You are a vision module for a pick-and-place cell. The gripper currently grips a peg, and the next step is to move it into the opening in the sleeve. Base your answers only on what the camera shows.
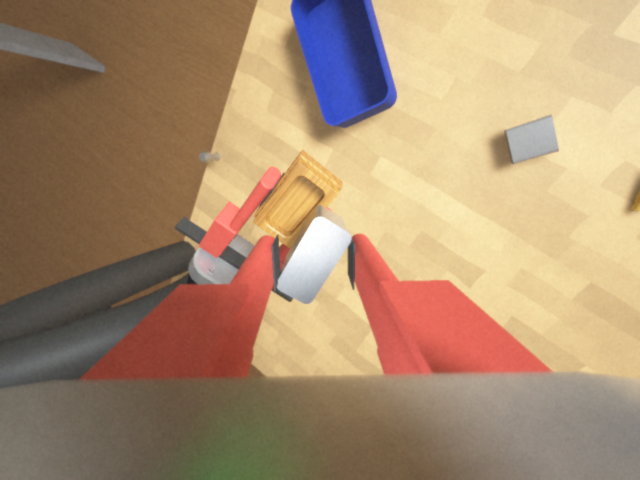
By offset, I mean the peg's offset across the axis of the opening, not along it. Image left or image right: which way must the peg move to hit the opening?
Image left
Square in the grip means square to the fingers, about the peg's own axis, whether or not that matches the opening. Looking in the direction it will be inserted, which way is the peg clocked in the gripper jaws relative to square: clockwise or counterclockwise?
Clockwise
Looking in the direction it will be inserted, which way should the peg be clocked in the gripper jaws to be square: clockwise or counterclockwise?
Counterclockwise
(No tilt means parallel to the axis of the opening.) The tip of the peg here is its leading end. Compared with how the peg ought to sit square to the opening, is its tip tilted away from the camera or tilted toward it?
Away from the camera
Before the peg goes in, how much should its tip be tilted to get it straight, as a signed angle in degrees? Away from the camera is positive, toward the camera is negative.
-16°
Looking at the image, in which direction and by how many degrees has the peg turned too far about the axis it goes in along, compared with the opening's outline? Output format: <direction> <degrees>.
counterclockwise 8
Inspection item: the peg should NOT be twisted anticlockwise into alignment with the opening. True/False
True
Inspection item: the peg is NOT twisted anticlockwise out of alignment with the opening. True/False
False
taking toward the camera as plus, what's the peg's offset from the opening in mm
-7.4 mm
